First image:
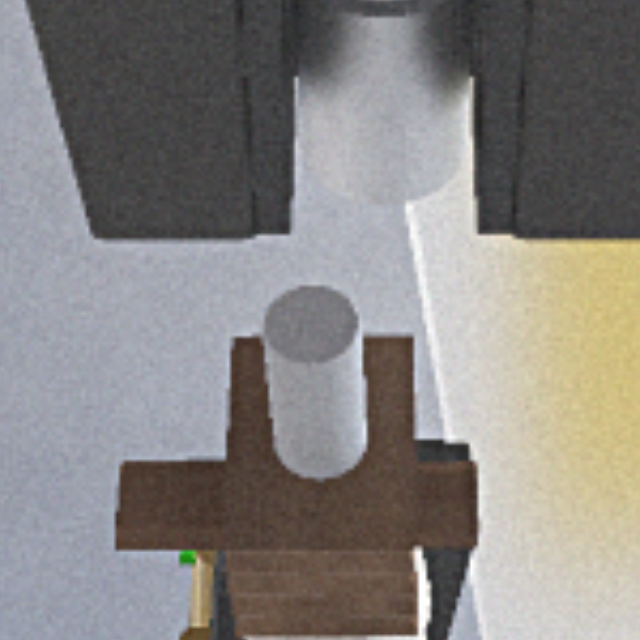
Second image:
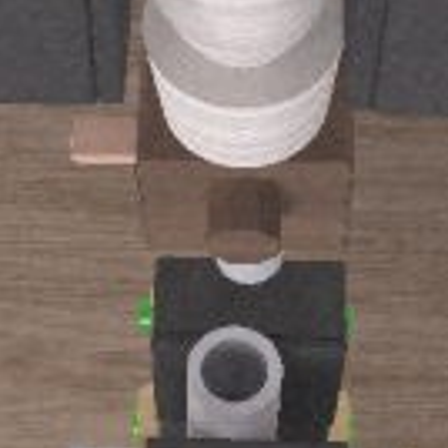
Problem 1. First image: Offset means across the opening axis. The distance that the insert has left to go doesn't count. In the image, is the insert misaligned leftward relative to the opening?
Yes
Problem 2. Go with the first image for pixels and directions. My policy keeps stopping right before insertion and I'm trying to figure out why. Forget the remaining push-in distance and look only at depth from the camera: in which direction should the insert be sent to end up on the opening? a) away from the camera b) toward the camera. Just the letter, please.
a
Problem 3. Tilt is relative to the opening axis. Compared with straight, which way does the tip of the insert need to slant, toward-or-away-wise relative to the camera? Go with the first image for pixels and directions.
Away from the camera
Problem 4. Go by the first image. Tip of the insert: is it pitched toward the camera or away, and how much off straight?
Toward, 2°
